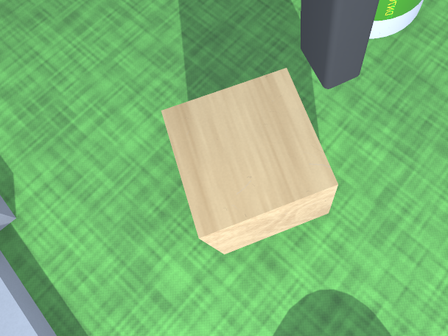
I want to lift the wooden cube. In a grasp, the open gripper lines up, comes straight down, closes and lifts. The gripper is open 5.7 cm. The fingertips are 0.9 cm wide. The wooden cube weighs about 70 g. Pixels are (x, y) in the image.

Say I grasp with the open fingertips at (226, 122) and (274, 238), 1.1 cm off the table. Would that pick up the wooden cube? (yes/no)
yes
